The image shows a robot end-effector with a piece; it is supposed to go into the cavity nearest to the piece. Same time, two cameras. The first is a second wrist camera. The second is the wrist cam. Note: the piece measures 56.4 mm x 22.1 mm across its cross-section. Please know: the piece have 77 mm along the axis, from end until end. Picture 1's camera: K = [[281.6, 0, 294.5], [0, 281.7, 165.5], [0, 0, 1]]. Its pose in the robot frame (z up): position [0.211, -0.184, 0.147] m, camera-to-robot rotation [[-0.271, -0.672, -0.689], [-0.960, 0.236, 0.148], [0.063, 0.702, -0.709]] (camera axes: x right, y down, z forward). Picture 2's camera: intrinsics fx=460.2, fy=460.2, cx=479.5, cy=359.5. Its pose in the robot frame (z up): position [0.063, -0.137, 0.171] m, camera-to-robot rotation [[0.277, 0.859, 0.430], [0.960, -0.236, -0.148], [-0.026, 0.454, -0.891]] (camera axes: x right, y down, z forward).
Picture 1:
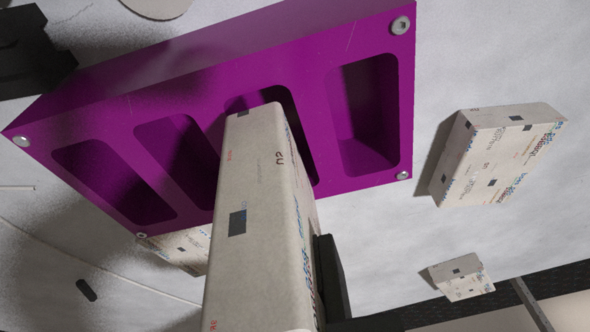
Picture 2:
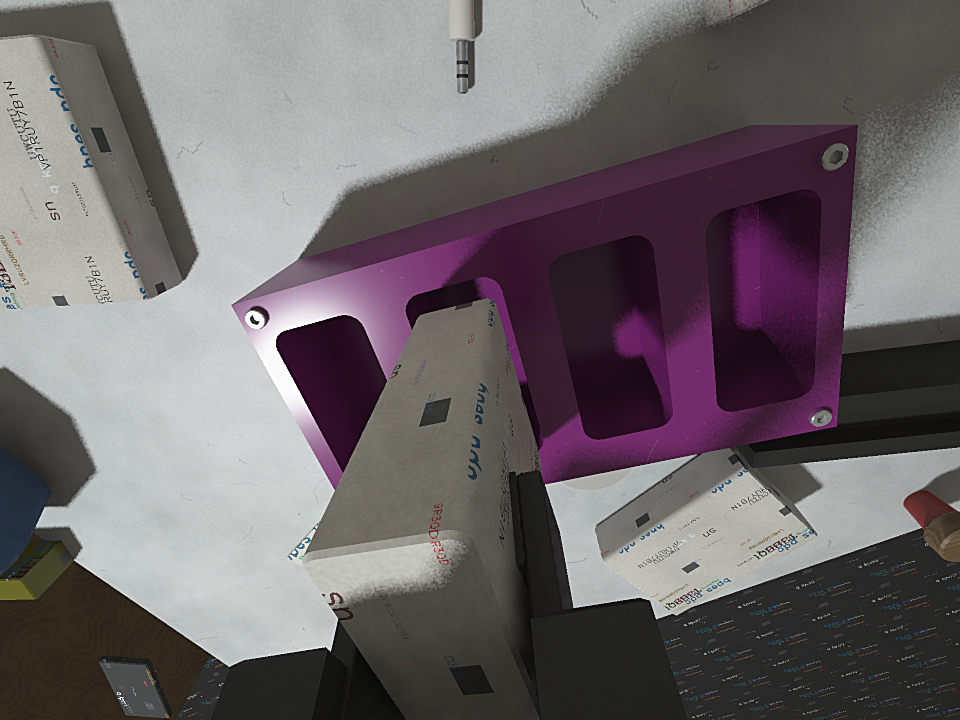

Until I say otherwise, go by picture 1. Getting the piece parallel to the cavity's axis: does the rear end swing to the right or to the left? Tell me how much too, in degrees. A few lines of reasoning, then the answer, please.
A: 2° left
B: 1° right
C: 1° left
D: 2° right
Leading end at [275, 159]
50 mm back along its center line: [283, 267]
If it were straight, that would be at [277, 269]
The difference has a component of 6.4 px to the right
At about 3.19 px/mm, that's 6.4 / 3.19 = 2.0 mm
Its rear end leans asin(2.0 / 50) = 2° that way, so its leading end points to the left
Answer: A

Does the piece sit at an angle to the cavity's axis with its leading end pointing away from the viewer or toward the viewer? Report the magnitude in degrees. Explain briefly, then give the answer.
Leading end at [275, 159]
50 mm back along its center line: [283, 267]
If it were straight, that would be at [277, 269]
The difference has a component of 1.2 px toward the viewer
At about 1.45 px/mm, that's 1.2 / 1.45 = 0.8 mm
Its rear end leans asin(0.8 / 50) = 1° that way, so its leading end points away from the viewer
Answer: away, 1°

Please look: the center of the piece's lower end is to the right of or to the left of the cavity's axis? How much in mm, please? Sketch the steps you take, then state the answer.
Leading end at [275, 159], cavity at [277, 149]
Gap along the axis ≈ 7.1 mm
Pushed straight in, it lands at [275, 149]
Its miss has a component of 2.8 px to the left
Scale that way ≈ 2.18 px/mm
Offset = 2.8 / 2.18 = 1.3 mm
Answer: left, 1.3 mm

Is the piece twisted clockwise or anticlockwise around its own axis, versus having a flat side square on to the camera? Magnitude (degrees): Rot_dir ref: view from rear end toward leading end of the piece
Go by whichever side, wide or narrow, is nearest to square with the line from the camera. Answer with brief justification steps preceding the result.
Across its leading end, its midline runs from [253, 166] to [297, 153]
Square to the camera, that would run from [251, 161] to [298, 158]
So it's rolled about 15° anticlockwise
Answer: anticlockwise, 15°

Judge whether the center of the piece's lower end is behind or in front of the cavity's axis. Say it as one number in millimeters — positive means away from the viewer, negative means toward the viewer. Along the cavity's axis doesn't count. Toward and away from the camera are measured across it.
-0.2

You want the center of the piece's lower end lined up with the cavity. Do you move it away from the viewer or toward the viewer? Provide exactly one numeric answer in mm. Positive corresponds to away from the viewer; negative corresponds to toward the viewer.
0.2
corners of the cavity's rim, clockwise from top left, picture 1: [218, 101], [287, 81], [321, 185], [271, 196]
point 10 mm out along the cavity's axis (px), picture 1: [278, 164]
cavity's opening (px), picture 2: [479, 381]
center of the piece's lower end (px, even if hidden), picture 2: [483, 394]
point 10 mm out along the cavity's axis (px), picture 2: [478, 398]
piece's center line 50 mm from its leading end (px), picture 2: [467, 531]
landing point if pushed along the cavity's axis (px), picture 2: [483, 381]

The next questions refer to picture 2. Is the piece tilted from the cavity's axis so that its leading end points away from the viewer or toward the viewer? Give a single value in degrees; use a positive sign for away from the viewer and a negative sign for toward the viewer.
-1

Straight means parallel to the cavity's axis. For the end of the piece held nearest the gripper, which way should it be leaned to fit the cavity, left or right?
right

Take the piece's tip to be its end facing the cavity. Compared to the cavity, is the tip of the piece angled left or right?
Right.
